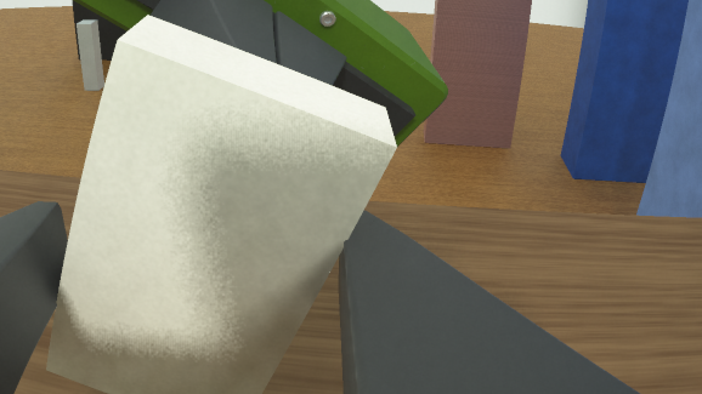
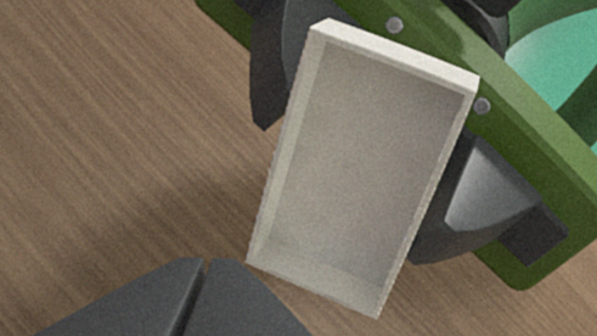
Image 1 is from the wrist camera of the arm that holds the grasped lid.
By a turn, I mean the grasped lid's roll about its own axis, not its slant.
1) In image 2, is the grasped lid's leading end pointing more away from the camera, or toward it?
toward

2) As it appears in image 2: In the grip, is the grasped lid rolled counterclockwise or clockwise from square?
counterclockwise

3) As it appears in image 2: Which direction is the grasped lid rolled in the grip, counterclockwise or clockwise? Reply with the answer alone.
counterclockwise

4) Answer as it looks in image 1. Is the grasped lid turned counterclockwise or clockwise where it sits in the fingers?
clockwise

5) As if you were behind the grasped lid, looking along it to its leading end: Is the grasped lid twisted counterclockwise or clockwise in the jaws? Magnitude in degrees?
clockwise, 22°
